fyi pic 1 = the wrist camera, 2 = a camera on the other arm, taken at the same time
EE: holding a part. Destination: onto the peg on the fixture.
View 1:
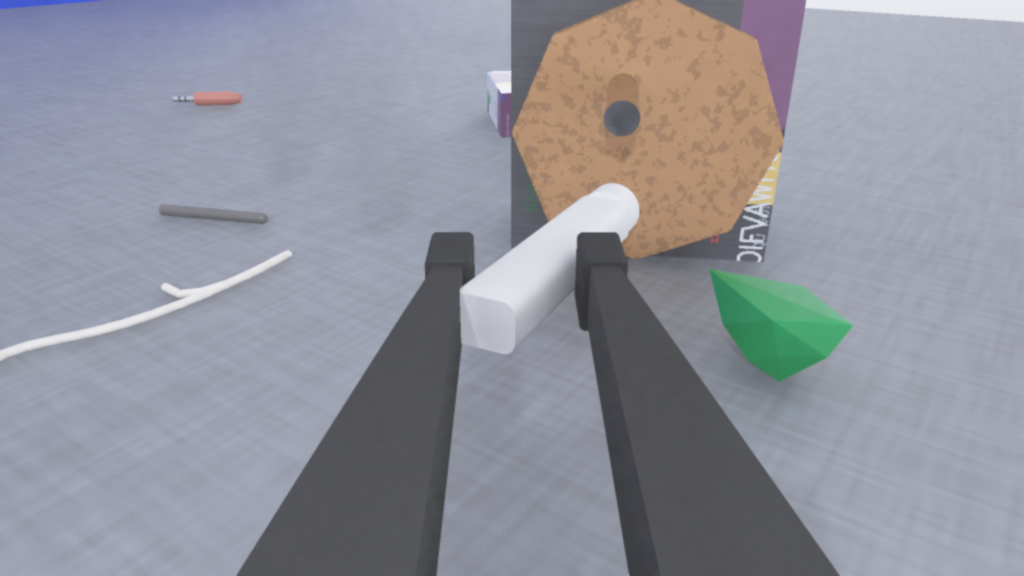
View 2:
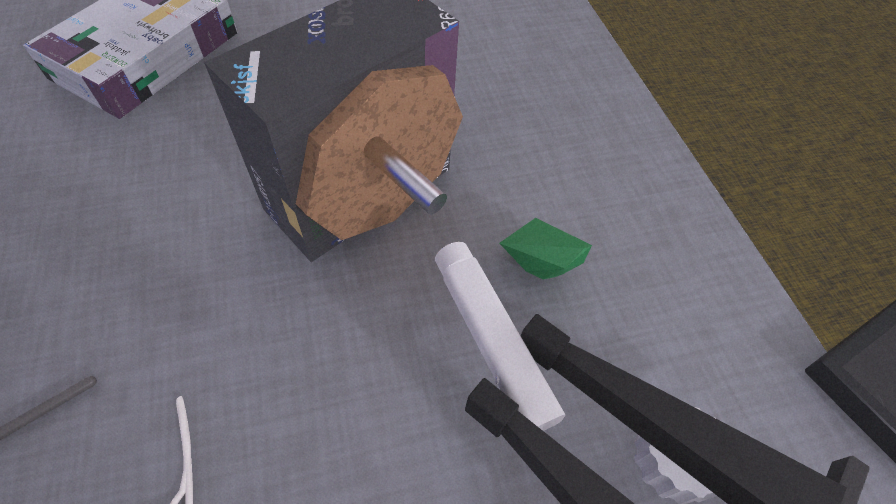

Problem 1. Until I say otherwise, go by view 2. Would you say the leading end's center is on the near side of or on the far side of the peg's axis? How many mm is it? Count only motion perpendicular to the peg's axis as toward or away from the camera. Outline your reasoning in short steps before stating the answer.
View 2: leading end at x=450, y=252, peg at x=437, y=204
View 1: leading end at x=614, y=208, peg at x=621, y=118
Let g be the gap along the axis, d the offset away from view 2's camera, and s the offset downward in view 2
s ≈ 10.1 mm
In view 2 it looks 16.4 mm out along the axis: 0.9 g + 0.44 d - 0.01 s = 16.4
In view 1 it looks 23.0 mm out along the axis: 0.24 g + 0.88 d + 0.4 s = 23.0
Solving: g = 9.0 mm, d = 19.1 mm
So: far side, 19.1 mm

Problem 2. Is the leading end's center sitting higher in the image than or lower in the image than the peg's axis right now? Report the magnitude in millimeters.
lower, 10.1 mm

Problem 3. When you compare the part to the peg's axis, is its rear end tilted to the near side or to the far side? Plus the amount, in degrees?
near side, 10 deg

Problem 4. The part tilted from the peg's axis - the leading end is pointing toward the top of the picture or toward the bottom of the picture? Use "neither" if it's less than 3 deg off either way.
up
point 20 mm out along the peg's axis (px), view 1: x=621, y=139
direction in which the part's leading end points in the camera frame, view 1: [0.44, -0.37, 0.82]
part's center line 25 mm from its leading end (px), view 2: x=479, y=304
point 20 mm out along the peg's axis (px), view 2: x=475, y=238
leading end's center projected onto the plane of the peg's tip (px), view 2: x=435, y=238
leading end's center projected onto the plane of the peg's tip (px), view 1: x=614, y=197

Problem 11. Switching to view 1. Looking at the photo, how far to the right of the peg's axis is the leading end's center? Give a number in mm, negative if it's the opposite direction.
-1.0
